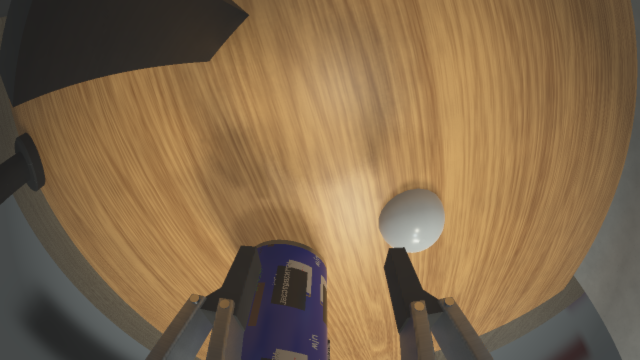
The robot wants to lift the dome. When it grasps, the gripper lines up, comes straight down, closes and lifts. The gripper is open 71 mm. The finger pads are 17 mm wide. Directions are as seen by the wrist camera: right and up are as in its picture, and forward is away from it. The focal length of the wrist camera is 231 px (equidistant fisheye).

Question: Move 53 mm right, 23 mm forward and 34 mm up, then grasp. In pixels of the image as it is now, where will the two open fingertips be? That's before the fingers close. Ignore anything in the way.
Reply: (350, 194) and (449, 194)

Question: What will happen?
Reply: A finger catches its edge, and pushes it aside.

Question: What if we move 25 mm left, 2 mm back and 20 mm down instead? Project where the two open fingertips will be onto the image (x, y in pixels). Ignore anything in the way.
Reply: (221, 285) and (341, 293)

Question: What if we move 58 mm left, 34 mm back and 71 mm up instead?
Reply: (135, 124) and (266, 110)

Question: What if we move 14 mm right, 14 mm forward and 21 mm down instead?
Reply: (288, 281) and (398, 279)

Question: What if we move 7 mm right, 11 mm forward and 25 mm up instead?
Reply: (273, 211) and (393, 212)
